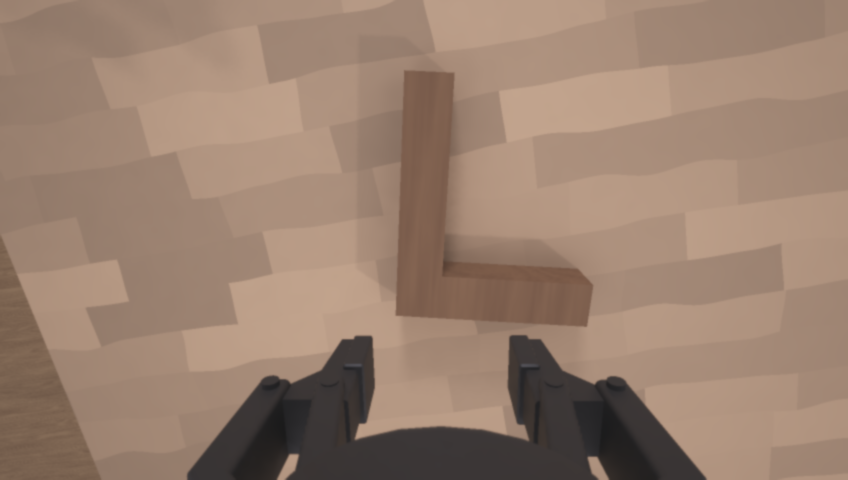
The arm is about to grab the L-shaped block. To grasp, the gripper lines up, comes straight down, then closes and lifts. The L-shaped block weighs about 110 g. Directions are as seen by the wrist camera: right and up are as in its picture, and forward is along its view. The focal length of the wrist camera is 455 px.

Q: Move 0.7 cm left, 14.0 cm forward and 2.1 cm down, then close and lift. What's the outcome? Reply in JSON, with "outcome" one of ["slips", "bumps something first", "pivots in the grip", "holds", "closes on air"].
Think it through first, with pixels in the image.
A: Open fingertips: (387, 336) and (454, 336)
Their height above the table: 2.1 cm
Way in: clear.
Between the pads: nothing. They close 0.7 cm to the side of it.
Answer: {"outcome": "closes on air"}

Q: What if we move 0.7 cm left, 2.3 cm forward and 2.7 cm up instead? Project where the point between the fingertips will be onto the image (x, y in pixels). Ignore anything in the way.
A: (419, 272)

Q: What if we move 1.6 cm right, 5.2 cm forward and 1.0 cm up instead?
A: (474, 306)

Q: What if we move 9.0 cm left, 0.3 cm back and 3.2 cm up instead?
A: (149, 259)

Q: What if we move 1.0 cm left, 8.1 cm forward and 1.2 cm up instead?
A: (414, 294)

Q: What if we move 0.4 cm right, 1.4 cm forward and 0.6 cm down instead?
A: (451, 368)

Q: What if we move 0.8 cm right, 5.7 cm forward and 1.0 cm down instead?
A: (454, 350)
